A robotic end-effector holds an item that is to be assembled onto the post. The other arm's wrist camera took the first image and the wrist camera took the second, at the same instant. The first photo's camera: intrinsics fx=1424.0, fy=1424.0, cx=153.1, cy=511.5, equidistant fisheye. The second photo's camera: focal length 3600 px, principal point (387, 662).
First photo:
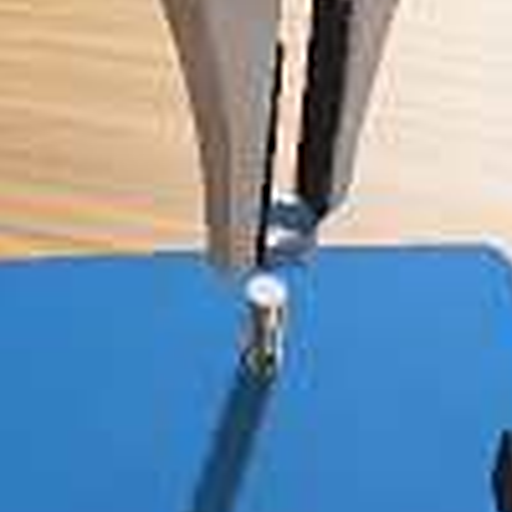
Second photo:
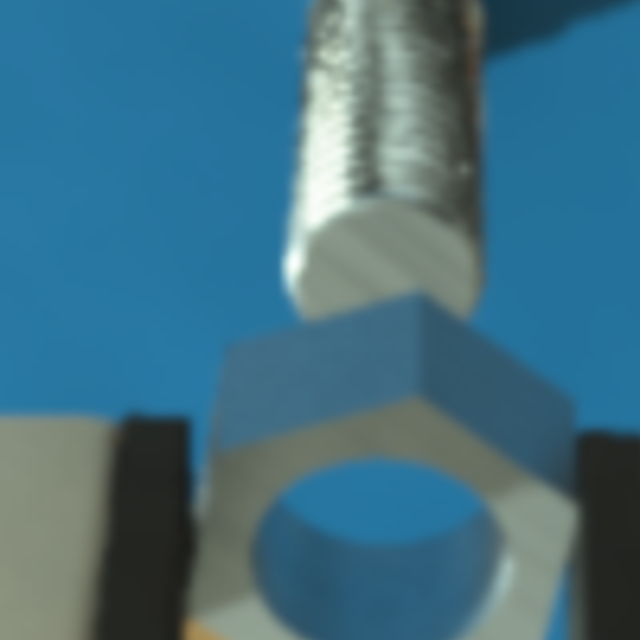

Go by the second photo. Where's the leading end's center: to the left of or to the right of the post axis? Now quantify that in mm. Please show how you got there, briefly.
Leading end at (384, 446), post at (386, 281)
Gap along the axis ≈ 9.8 mm
Pushed straight on, it lands at (390, 248)
Its miss has a component of 3.6 px to the right
Scale that way ≈ 33.62 px/mm
Offset = 3.6 / 33.62 = 0.1 mm
Answer: 0.1 mm right
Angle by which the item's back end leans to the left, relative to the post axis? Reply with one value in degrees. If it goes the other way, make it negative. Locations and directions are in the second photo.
0
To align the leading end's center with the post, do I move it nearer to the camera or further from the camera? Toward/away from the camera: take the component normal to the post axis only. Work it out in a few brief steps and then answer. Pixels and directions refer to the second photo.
The second photo: leading end at (384, 446), post at (386, 281)
The first photo: leading end at (277, 245), post at (266, 290)
Let g be the gap along the axis, d the offset away from the second photo's camera, and s the offset to the right in the second photo
s ≈ 0.1 mm
In the second photo it looks 4.5 mm out along the axis: 0.56 g + 0.83 d = 4.5
In the first photo it looks 0.9 mm across the axis (right is positive): -0.78 d - 0.63 s = 0.9
Solving: g = 9.9 mm, d = -1.2 mm
Answer: Further
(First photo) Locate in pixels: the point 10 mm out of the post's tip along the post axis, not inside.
(271, 239)
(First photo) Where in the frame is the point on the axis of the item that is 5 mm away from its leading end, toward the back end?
(279, 219)
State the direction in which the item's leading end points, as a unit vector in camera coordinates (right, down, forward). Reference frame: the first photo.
[0.00, 0.57, 0.82]
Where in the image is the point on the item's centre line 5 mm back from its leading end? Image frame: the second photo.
(380, 560)
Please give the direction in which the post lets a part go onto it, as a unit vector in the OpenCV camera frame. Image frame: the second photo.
[0.02, -0.65, 0.76]
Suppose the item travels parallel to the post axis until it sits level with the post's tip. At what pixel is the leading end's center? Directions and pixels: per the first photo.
(272, 295)
